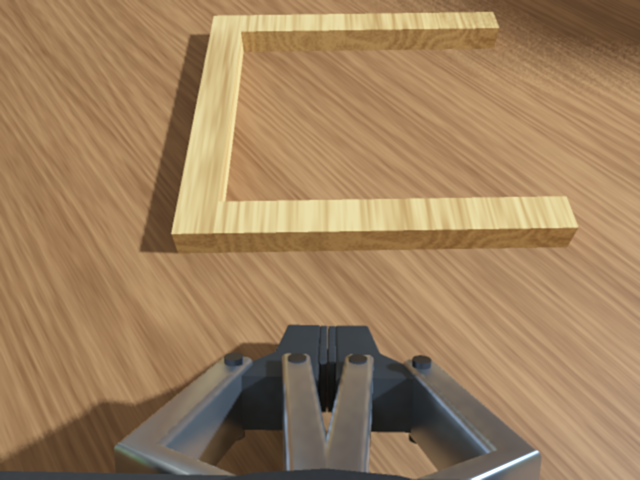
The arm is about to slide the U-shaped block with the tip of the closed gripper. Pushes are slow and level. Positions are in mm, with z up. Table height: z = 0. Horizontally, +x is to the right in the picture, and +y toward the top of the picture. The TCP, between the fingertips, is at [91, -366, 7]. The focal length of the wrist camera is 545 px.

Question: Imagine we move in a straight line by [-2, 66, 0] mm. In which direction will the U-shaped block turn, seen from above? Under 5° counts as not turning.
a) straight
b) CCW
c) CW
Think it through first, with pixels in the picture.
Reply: The push goes from [327, 347] to [321, 184].
In the picture, it goes mostly up.
The center of mass is at [320, 113].
The push's line passes through the center of mass.
Pushing up, through the center of mass, slides it with almost no turn.
Answer: a
